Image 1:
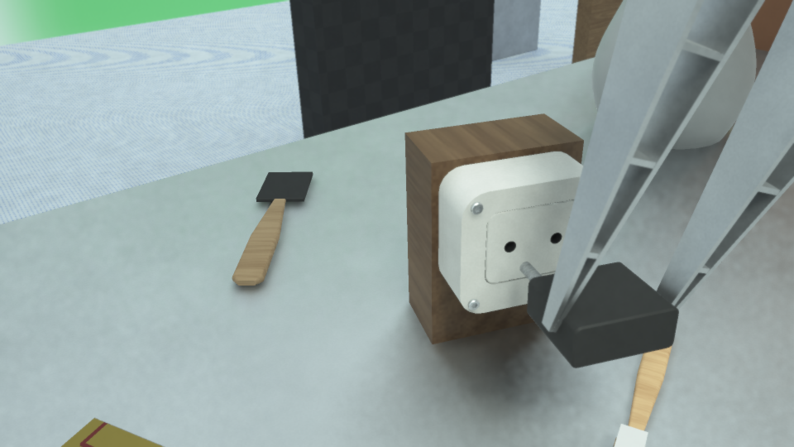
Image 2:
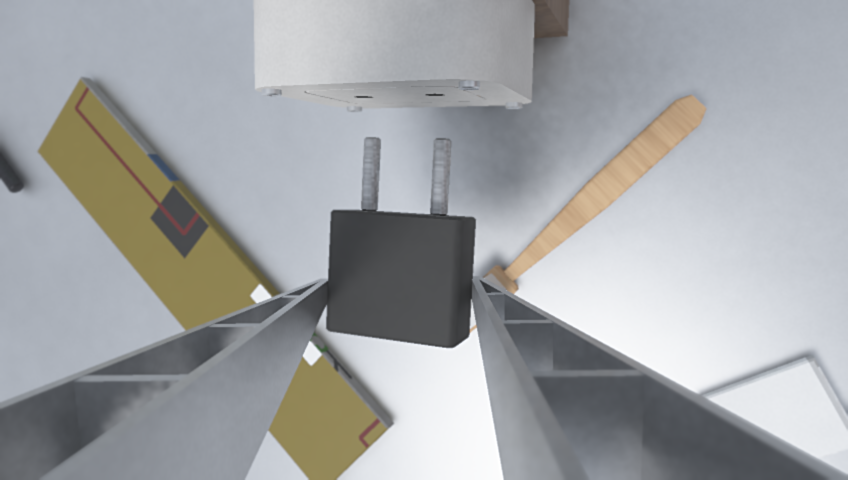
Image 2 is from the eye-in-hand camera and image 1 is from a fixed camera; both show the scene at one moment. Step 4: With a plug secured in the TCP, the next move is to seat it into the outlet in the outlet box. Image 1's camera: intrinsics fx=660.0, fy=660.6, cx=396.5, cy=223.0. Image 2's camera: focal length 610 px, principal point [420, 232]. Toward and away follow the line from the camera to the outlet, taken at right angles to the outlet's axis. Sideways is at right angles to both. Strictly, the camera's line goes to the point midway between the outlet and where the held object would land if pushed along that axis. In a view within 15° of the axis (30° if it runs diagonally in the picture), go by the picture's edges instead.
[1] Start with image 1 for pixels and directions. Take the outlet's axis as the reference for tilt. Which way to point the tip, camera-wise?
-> Toward the camera.
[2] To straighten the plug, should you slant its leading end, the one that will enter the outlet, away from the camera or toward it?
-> toward
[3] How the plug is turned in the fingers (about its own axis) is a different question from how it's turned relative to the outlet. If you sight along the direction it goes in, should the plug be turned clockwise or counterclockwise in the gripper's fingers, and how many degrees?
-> Clockwise, 19 degrees
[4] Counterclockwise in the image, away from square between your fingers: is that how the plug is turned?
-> Yes
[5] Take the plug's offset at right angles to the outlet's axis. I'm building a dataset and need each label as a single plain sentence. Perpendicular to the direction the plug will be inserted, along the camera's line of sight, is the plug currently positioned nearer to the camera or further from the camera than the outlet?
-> It is positioned further from the camera.
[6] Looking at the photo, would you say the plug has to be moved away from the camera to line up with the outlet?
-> No
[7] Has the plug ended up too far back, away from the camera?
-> Yes
